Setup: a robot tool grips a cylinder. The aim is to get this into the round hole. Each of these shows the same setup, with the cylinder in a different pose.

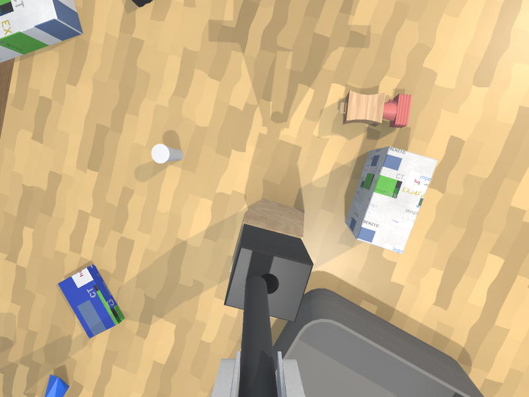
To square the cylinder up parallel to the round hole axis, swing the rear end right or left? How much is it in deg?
Left, 1 degree
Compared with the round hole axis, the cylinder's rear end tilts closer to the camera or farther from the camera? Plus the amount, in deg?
0 degrees
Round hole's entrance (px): [268, 283]

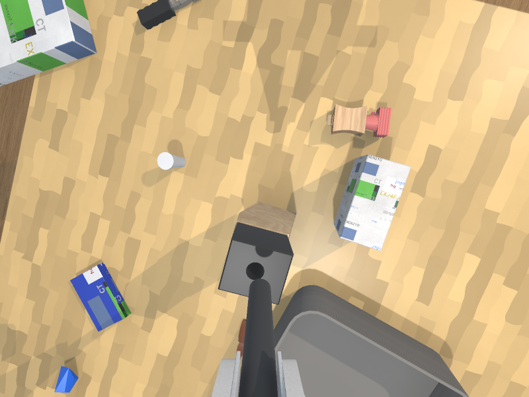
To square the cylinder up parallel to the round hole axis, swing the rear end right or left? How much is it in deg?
0 degrees
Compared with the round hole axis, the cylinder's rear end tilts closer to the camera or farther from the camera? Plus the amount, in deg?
0 degrees
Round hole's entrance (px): [255, 271]

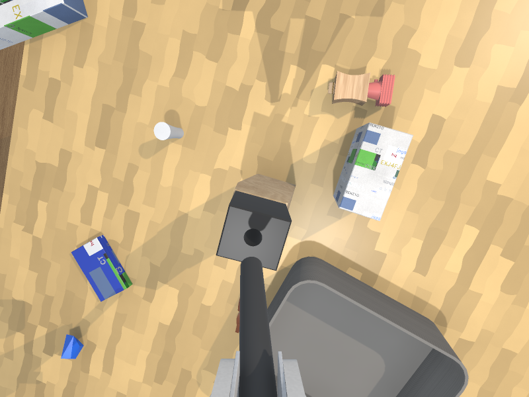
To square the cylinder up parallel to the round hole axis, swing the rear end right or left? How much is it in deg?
Left, 4 degrees
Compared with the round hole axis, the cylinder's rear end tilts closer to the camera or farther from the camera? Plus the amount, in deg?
Farther, 7 degrees
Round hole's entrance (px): [253, 237]

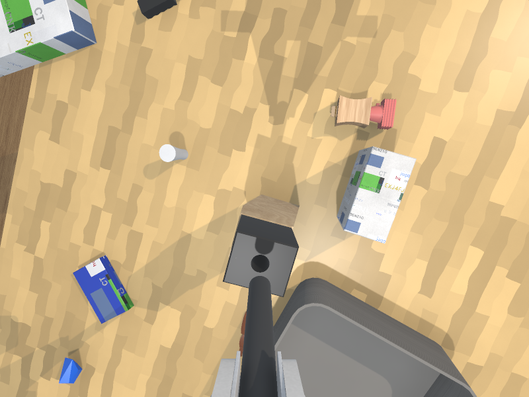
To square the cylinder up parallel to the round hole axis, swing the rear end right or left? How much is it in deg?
0 degrees
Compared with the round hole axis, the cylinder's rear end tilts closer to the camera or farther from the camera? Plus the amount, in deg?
0 degrees
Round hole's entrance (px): [260, 263]

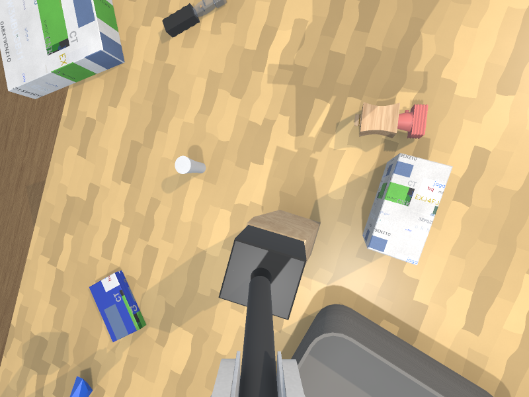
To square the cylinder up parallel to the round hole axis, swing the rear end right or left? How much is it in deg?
Left, 8 degrees
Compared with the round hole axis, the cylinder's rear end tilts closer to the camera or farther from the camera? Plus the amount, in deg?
Farther, 3 degrees
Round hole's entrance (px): [261, 278]

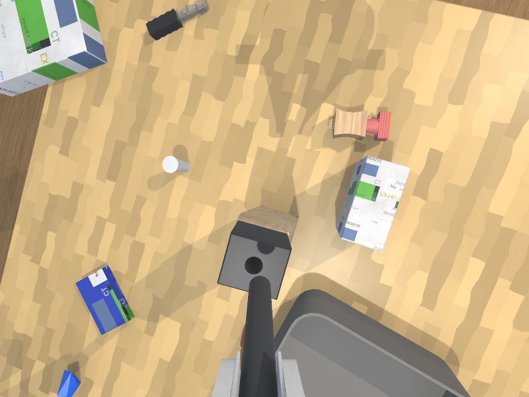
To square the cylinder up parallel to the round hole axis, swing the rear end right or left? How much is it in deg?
Left, 2 degrees
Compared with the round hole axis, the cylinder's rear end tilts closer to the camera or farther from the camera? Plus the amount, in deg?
Farther, 4 degrees
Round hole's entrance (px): [253, 265]

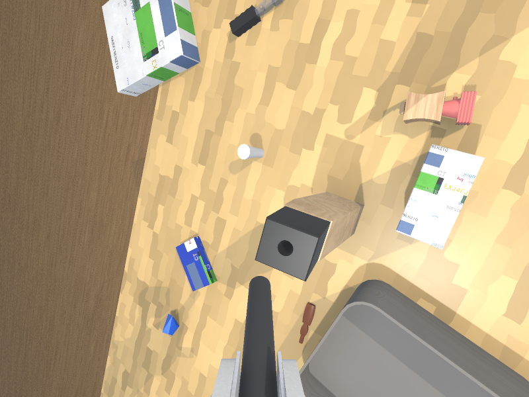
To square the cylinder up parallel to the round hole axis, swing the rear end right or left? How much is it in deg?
Left, 21 degrees
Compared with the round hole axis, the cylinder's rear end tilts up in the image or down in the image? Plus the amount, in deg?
0 degrees
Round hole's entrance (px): [285, 248]

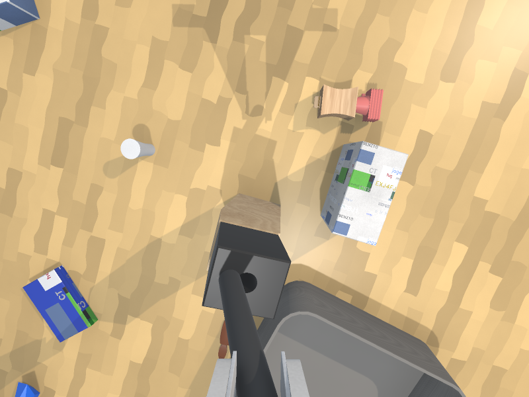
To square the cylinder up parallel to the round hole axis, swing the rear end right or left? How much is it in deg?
Left, 7 degrees
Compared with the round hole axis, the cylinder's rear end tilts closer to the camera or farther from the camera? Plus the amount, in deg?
Farther, 2 degrees
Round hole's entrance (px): [246, 282]
